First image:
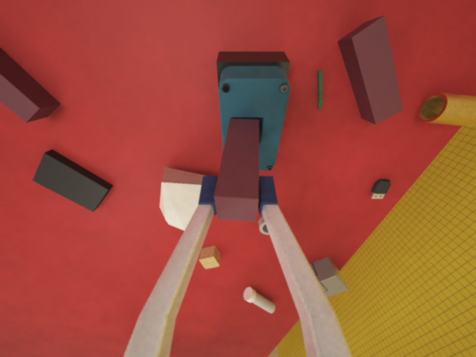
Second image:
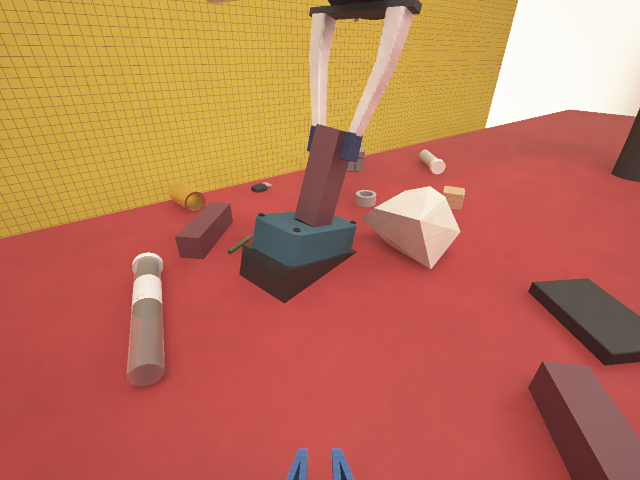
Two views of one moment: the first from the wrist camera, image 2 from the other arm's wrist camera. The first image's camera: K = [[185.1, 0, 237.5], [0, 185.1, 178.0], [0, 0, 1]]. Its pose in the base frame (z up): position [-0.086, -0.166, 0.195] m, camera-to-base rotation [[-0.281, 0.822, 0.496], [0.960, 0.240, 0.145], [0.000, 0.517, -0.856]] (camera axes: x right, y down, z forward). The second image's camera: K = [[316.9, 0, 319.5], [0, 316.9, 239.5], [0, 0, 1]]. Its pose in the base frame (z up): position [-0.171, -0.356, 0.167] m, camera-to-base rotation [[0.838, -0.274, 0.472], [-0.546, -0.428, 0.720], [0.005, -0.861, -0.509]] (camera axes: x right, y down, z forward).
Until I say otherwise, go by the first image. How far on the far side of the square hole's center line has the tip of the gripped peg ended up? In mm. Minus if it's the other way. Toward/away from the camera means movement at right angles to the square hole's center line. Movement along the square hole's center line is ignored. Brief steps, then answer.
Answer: The first image: tip at (244, 131), square hole at (246, 131)
The second image: tip at (312, 220), square hole at (311, 221)
Let g be the gap along the axis, d the offset away from the first image's camera, and s the offset to the right in the first image
s ≈ -2.3 mm
In the first image it looks -0.4 mm out along the axis: 0.56 g + 0.83 d + 0.01 s = -0.4
In the second image it looks 0.5 mm out along the axis: 0.97 g + 0.21 d + 0.14 s = 0.5
Solving: g = 1.1 mm, d = -1.2 mm
=> -1.2
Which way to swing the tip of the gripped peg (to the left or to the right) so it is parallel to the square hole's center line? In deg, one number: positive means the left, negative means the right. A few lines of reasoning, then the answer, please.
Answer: Tip at (244, 131)
50 mm back along its center line: (239, 174)
If it were straight, that would be at (245, 174)
The difference has a component of 5.9 px to the left
At about 1.52 px/mm, that's 5.9 / 1.52 = 3.9 mm
Its rear end leans asin(3.9 / 50) = 4° that way, so its tip points to the right
=> 4
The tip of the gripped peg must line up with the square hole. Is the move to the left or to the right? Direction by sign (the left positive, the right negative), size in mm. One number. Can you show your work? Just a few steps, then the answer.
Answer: Tip at (244, 131), square hole at (246, 131)
Gap along the axis ≈ 1.1 mm
Pushed straight in, it lands at (244, 130)
Its miss has a component of 2.8 px to the left
Scale that way ≈ 1.19 px/mm
Offset = 2.8 / 1.19 = 2.4 mm
=> -2.4
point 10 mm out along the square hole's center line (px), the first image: (247, 138)
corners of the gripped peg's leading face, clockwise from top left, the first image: (229, 118), (259, 119), (256, 143), (230, 142)
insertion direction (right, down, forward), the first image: [0.00, -0.74, 0.67]
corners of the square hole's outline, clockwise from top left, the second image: (291, 217), (310, 216), (330, 224), (312, 226)
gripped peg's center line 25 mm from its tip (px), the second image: (320, 193)
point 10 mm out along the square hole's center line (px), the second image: (313, 210)
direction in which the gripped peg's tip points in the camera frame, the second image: [-0.25, 0.91, 0.34]
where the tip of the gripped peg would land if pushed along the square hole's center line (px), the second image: (312, 222)
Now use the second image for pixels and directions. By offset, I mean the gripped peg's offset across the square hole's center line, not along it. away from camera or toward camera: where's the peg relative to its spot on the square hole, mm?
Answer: toward camera, 2.3 mm
